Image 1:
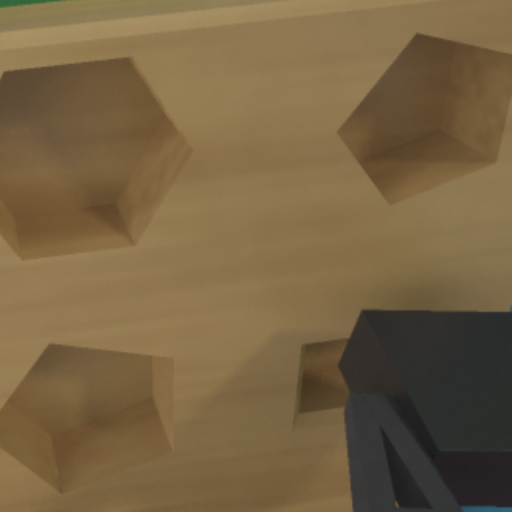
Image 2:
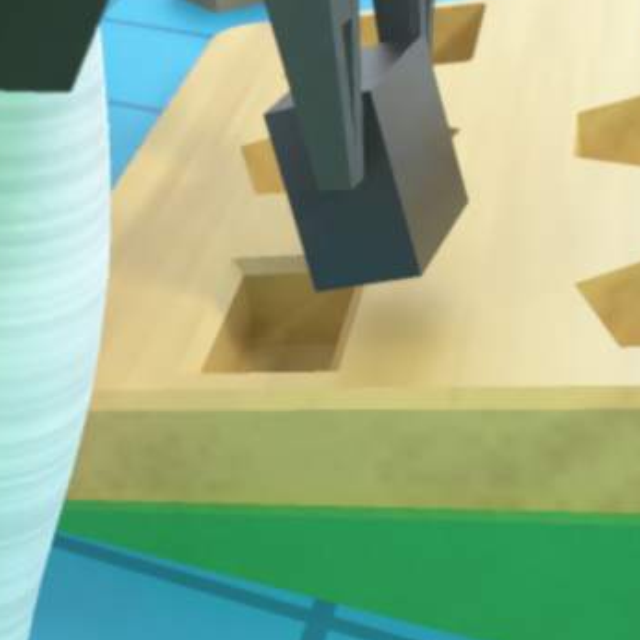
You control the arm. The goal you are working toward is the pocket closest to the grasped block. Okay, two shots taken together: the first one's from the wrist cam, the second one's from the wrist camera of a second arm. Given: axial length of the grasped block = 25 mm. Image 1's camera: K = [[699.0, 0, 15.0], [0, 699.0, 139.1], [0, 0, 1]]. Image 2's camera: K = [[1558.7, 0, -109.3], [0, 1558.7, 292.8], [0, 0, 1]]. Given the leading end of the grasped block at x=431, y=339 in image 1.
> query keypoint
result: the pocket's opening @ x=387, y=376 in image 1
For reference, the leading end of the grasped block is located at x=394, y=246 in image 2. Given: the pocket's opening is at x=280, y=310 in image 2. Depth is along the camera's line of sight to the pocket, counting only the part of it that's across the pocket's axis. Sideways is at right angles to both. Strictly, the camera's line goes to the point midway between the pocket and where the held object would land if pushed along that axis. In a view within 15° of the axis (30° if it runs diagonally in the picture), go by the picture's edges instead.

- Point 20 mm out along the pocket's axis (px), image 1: x=458, y=463
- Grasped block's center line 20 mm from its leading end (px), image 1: x=500, y=449
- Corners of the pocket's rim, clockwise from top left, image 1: x=311, y=351, x=474, y=328, x=458, y=399, x=303, y=421
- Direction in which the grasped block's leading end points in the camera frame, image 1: [0.00, -0.56, 0.83]
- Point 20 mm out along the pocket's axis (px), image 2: x=259, y=179
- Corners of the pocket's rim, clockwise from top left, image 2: x=241, y=263, x=359, y=257, x=324, y=364, x=194, y=366
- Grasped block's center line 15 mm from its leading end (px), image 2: x=365, y=141
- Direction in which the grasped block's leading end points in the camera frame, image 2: [0.33, 0.91, 0.23]
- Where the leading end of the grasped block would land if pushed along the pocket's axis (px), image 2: x=402, y=305
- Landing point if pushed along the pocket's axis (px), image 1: x=398, y=305

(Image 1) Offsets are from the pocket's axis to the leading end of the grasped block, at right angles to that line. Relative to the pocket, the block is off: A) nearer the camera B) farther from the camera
A

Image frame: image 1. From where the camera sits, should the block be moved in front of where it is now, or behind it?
behind

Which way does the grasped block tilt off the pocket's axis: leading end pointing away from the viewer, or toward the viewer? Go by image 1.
Toward

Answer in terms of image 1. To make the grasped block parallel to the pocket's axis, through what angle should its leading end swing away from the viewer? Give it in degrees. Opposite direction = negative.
3

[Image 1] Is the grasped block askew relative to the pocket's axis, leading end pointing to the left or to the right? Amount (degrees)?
Right, 11 degrees

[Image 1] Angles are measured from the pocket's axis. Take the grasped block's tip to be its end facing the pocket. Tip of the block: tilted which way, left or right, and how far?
11° to the right

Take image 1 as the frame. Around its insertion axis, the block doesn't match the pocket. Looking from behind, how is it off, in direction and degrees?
Clockwise by 6°

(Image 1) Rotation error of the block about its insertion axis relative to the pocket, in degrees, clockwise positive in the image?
+6
